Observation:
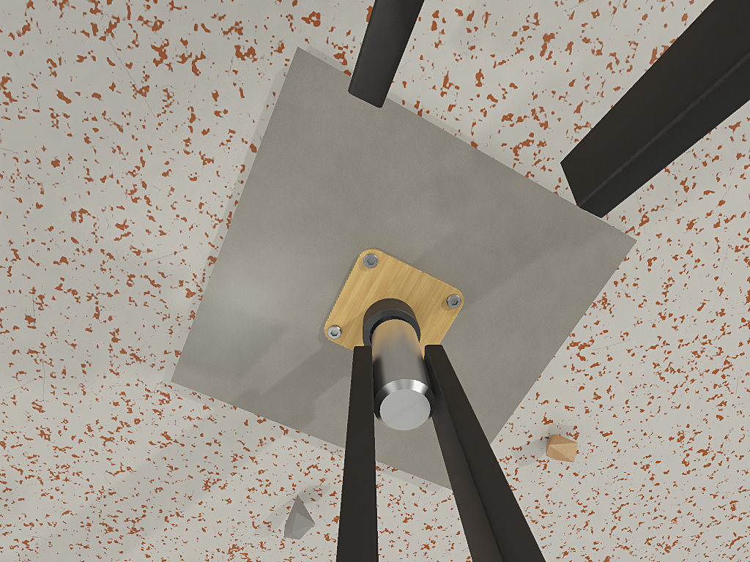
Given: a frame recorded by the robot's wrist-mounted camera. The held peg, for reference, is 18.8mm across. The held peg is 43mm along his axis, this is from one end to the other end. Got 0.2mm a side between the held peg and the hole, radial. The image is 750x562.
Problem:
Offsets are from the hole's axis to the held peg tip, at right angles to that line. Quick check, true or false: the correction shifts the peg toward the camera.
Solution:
False
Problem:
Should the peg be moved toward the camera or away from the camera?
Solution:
away from the camera
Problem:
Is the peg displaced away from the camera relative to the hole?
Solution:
No
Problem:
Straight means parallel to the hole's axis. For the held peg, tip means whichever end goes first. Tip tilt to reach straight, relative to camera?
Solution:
3° away from the camera.
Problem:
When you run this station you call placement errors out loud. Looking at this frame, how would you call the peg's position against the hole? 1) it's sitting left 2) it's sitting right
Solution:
2
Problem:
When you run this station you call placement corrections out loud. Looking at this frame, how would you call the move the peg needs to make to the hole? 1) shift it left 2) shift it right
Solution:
1
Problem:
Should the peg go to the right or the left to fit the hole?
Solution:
It should go to the left.
